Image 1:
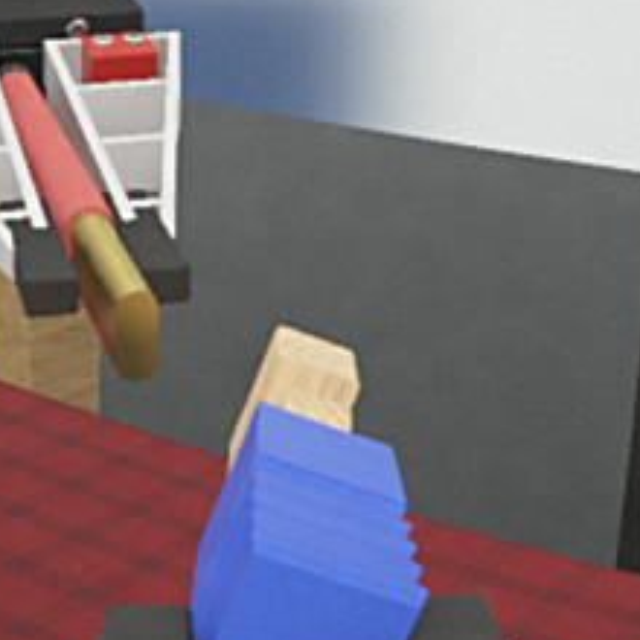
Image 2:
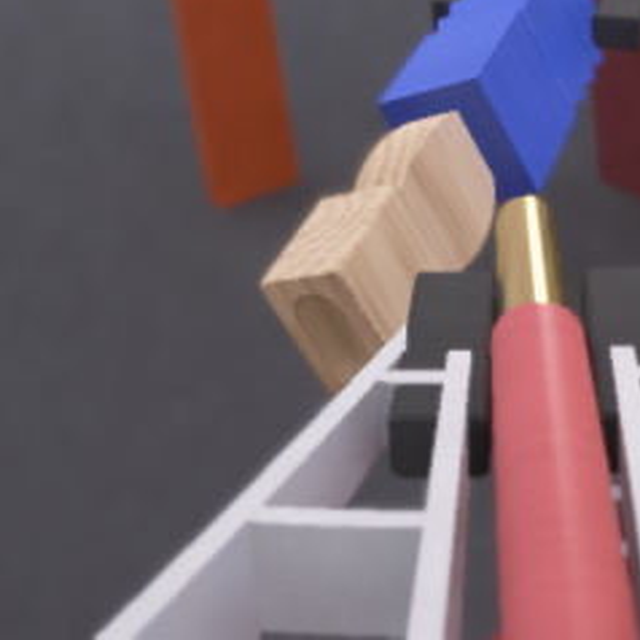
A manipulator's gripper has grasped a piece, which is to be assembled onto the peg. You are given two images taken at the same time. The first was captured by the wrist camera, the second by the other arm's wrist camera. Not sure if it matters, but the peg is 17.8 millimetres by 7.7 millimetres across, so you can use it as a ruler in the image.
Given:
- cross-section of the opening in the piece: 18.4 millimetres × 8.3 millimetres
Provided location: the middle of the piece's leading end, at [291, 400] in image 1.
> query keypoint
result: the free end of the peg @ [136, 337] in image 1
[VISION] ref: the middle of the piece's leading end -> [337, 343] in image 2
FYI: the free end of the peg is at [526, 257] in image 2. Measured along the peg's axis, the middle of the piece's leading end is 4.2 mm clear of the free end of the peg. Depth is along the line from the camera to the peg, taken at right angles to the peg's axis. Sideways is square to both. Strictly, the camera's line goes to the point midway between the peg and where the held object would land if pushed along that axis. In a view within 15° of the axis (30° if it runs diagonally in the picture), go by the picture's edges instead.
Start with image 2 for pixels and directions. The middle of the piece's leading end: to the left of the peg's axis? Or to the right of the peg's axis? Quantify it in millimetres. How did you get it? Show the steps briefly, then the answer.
Leading end at [337, 343], peg at [526, 257]
Gap along the axis ≈ 4.2 mm
Pushed straight on, it lands at [335, 356]
Its miss has a component of 184.3 px left
Scale that way ≈ 7.36 px/mm
Offset = 184.3 / 7.36 = 25.0 mm
Final answer: left, 25.0 mm
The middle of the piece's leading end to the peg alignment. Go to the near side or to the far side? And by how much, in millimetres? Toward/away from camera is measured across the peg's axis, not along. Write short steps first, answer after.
Image 2: leading end at [337, 343], peg at [526, 257]
Image 1: leading end at [291, 400], peg at [136, 337]
Let g be the gap along the axis, d the offset away from image 2's camera, and s the offset to the right in image 2
s ≈ -25.0 mm
In image 2 it looks -10.4 mm out along the axis: 0.39 g - 0.91 d - 0.15 s = -10.4
In image 1 it looks 23.0 mm out along the axis: 0.52 g + 0.81 d - 0.26 s = 23.0
Solving: g = 4.5 mm, d = 17.5 mm
Final answer: near side, 17.5 mm
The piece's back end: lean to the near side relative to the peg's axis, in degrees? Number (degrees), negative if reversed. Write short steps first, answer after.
Leading end at [337, 343]
50 mm back along its center line: [453, 156]
If it were straight, that would be at [363, 218]
The difference has a component of 77.9 px to the near side
At about 5.35 px/mm, that's 77.9 / 5.35 = 14.6 mm
Its back end leans asin(14.6 / 50) = 17° that way, so its leading end points to the far side
Final answer: 17
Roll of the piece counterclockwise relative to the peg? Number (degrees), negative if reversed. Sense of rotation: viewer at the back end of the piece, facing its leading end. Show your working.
Across its leading end, its midline runs from [296, 277] to [378, 405]
Matched to the peg, that would run from [326, 278] to [348, 403]
So it's rolled about 23° clockwise
Final answer: -23
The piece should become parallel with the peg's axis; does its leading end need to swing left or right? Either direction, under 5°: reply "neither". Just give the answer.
right
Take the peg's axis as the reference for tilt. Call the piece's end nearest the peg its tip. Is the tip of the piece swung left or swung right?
It's swung left.
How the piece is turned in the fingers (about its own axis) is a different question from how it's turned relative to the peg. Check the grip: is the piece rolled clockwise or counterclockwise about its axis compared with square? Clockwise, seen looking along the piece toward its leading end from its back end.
clockwise
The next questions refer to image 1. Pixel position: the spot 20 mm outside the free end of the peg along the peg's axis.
[168, 394]
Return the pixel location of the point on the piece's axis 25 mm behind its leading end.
[292, 441]
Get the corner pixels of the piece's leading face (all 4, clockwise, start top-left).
[278, 324], [354, 352], [304, 473], [228, 446]
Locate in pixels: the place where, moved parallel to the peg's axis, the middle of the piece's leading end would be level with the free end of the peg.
[283, 389]
